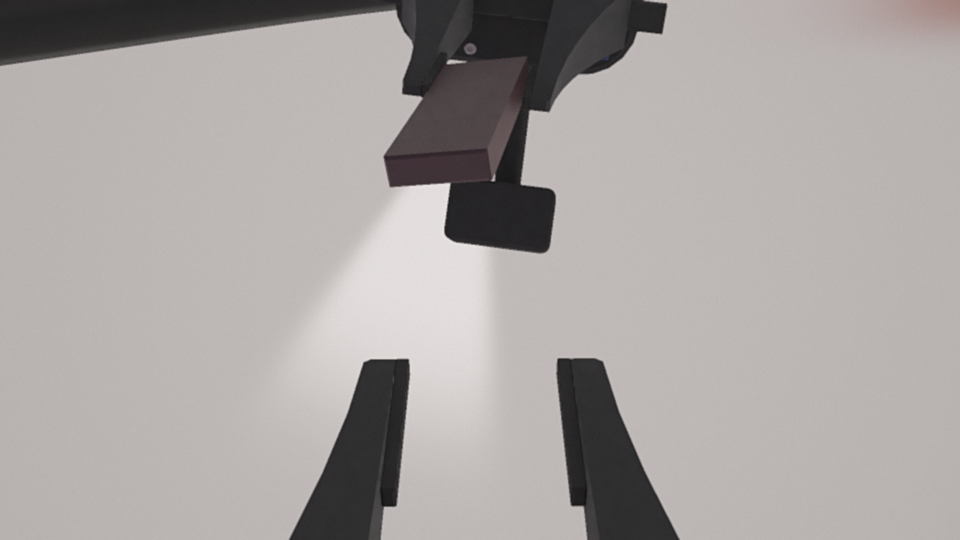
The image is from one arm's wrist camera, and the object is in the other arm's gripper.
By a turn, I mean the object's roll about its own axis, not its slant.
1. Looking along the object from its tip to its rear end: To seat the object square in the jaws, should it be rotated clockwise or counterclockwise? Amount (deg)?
clockwise, 13°
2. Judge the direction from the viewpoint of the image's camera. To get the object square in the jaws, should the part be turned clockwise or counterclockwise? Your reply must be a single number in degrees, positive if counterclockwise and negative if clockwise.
-13
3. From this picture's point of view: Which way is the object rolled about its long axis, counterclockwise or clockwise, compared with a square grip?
counterclockwise
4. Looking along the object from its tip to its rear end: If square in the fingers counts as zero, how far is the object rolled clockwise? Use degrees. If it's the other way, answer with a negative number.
-13
